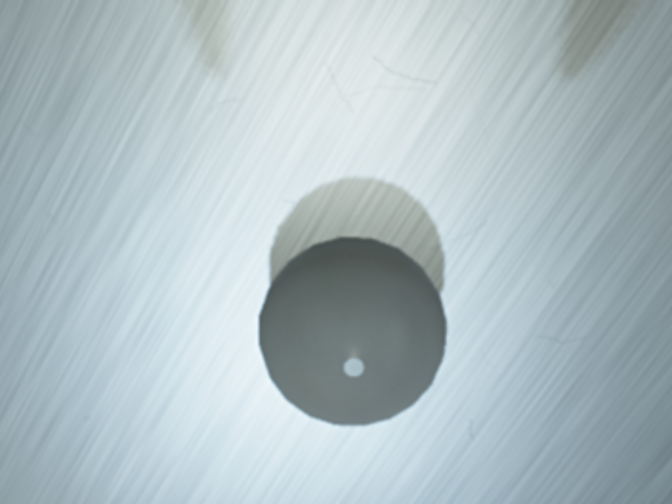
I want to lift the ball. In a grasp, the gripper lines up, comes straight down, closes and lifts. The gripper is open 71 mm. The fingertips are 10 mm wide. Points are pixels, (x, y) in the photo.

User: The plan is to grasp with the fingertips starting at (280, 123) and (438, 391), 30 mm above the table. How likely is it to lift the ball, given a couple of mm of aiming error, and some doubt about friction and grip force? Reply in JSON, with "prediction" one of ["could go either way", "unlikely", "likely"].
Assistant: {"prediction": "could go either way"}
